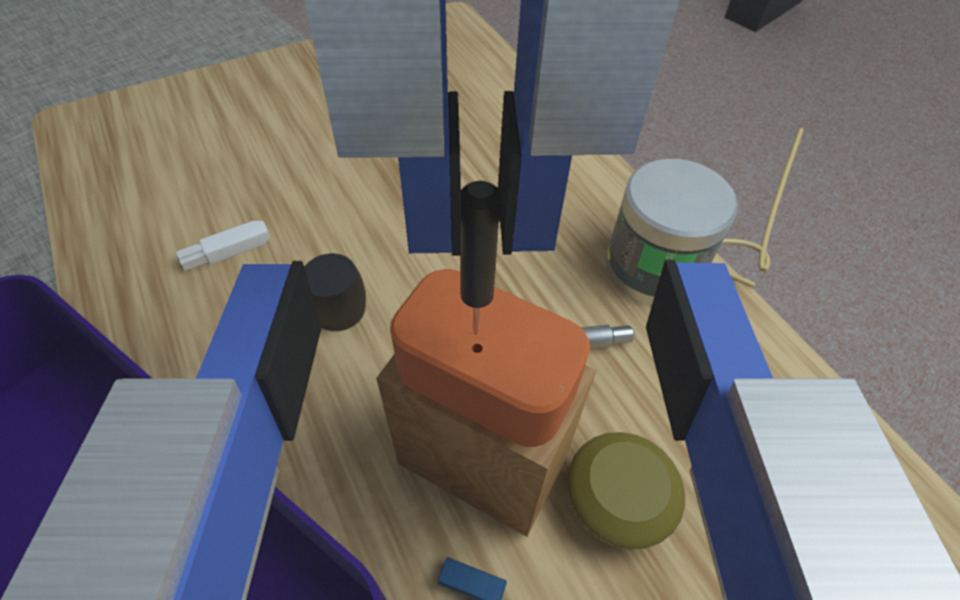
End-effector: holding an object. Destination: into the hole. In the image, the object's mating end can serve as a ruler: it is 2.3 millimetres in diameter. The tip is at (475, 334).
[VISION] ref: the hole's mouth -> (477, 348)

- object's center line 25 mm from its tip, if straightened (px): (476, 290)

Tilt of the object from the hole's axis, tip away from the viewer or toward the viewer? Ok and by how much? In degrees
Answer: 0°

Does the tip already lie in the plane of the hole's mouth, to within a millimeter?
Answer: no
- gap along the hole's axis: 9.0 mm
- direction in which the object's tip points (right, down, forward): [-0.02, 0.59, 0.81]
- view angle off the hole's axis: 31°
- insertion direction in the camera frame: [-0.01, 0.59, 0.81]
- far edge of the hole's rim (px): (477, 343)
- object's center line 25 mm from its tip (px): (477, 290)
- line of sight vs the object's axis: 33°
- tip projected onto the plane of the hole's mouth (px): (475, 348)
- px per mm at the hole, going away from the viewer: 2.5
